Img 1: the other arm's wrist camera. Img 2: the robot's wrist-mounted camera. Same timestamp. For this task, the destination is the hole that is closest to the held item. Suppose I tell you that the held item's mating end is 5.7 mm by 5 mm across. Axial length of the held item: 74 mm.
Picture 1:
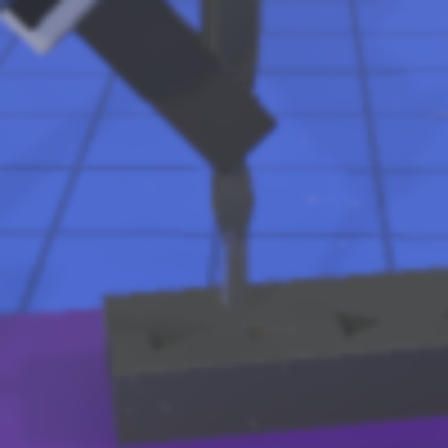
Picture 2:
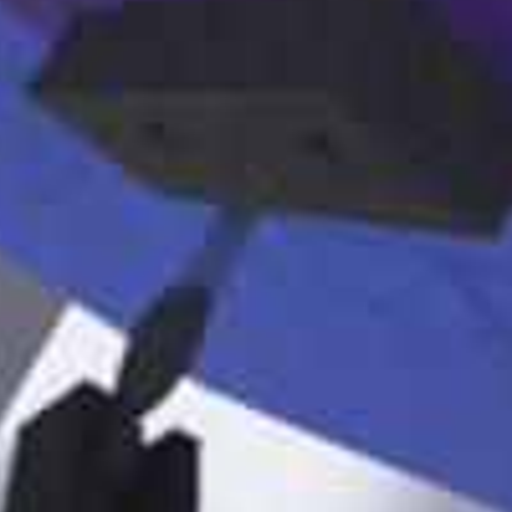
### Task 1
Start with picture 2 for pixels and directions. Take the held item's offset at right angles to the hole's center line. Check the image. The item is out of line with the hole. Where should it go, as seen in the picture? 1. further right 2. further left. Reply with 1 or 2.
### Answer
2

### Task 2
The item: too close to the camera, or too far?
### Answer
Too close
